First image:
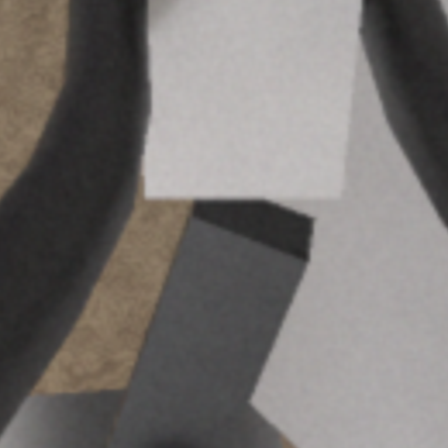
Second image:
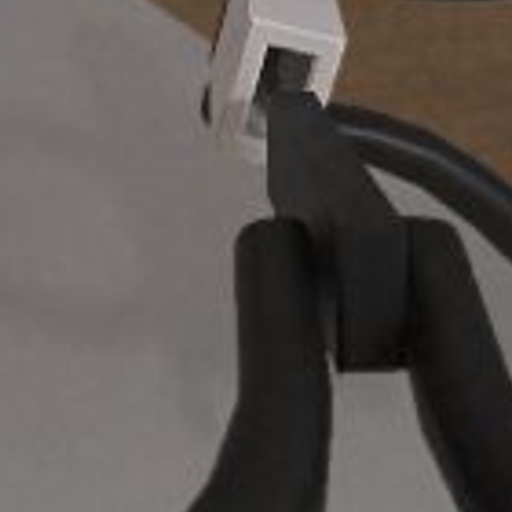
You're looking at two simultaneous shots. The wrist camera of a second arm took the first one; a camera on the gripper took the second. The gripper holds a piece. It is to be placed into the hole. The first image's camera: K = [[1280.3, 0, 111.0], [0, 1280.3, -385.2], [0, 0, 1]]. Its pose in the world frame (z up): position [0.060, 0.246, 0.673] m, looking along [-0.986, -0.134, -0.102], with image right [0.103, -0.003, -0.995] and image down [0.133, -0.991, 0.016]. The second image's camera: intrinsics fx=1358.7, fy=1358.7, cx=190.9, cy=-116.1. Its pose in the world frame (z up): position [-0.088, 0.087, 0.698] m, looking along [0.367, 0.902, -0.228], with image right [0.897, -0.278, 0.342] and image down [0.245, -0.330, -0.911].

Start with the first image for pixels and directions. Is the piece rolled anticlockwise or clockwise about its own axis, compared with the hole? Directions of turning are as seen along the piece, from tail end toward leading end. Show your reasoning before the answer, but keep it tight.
Across its leading end, its midline runs from (204, 193) to (307, 233)
Matched to the hole, that would run from (203, 204) to (307, 221)
So it's rolled about 15° anticlockwise
Answer: anticlockwise

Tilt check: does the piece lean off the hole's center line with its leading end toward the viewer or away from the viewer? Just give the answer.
away

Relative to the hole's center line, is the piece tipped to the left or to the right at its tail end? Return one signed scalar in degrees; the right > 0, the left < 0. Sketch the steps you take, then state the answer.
Leading end at (256, 213)
20 mm back along its center line: (190, 381)
If it were straight, that would be at (244, 383)
The difference has a component of 54.1 px to the left
At about 12.17 px/mm, that's 54.1 / 12.17 = 4.4 mm
Its tail end leans asin(4.4 / 20) = 13° that way, so its leading end points to the right
Answer: -13

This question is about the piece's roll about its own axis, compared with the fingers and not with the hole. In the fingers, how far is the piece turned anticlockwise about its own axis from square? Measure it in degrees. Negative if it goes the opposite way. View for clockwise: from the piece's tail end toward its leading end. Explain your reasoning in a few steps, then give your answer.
Across its leading end, its midline runs from (204, 193) to (307, 233)
Square in the fingers, that would run from (204, 193) to (307, 232)
So it's rolled about 0°
Answer: 0

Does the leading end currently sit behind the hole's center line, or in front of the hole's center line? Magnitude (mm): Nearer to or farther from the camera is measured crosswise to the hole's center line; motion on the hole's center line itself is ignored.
1.0 mm in front

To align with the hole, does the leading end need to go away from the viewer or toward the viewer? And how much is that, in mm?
1.0 mm away

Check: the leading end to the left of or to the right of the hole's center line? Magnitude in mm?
1.7 mm right

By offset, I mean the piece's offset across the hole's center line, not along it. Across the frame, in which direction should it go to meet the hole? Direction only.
left
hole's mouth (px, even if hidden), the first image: (236, 150)
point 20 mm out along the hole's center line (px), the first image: (226, 327)
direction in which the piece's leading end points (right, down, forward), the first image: [0.23, -0.89, -0.41]
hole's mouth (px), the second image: (277, 98)
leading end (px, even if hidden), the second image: (289, 141)
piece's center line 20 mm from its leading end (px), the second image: (322, 205)
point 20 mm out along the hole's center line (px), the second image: (290, 204)
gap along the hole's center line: 5.2 mm
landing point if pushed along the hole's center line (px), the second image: (286, 116)
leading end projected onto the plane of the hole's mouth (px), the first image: (259, 164)

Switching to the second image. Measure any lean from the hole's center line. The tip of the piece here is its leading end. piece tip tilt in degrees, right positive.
-5

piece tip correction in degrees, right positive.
5

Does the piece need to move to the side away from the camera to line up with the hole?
No

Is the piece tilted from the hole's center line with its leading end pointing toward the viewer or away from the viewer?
away
